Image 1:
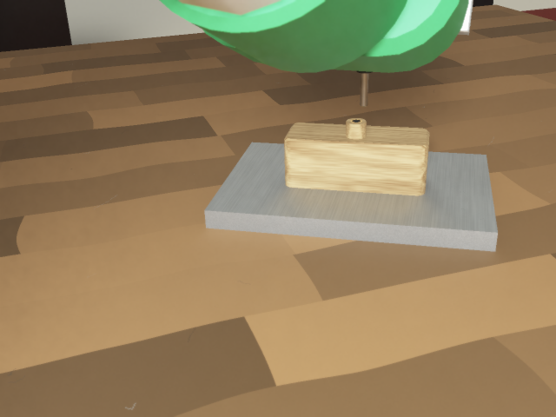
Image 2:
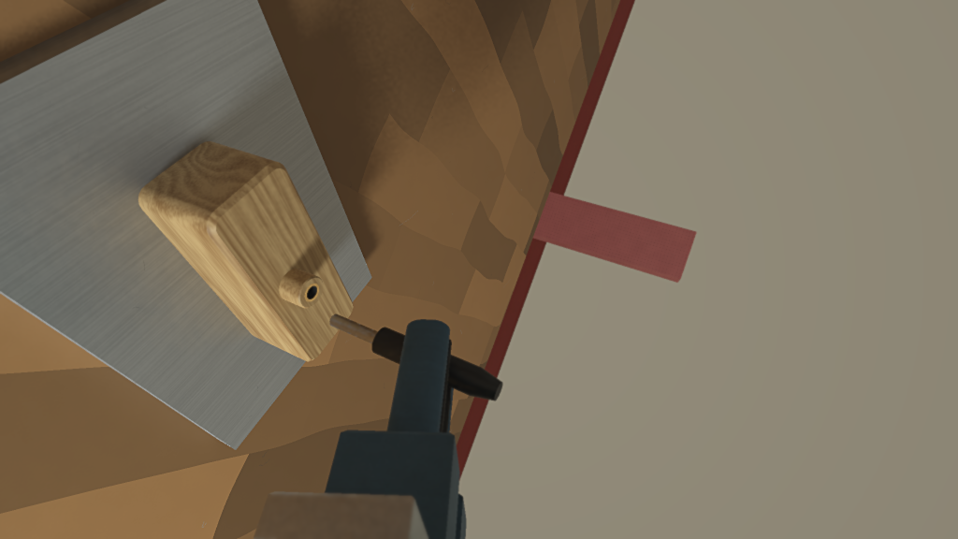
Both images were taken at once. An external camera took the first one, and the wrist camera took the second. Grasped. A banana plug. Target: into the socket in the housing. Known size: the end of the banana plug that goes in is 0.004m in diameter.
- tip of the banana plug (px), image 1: (363, 105)
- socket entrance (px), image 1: (356, 121)
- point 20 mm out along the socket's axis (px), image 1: (357, 83)
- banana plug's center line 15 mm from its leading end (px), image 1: (364, 77)
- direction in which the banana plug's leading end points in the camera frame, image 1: [0.03, 0.89, 0.45]
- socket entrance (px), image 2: (312, 292)
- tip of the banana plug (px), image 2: (332, 319)
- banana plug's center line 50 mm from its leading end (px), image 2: (475, 381)
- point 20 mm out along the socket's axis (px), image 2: (363, 314)
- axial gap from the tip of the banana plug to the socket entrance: 9.6 mm
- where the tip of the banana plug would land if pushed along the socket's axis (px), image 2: (308, 308)
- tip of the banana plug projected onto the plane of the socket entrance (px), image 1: (363, 123)
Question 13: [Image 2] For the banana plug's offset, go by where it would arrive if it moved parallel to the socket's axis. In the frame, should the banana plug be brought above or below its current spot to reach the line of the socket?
Above
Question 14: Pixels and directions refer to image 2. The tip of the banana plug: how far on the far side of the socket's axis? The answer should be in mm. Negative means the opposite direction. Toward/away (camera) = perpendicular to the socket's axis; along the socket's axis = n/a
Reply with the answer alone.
2.2
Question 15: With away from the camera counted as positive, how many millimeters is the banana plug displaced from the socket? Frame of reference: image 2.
2.2 mm
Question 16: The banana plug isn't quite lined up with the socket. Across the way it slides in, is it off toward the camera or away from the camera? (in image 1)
toward
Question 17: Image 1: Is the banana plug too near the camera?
Yes
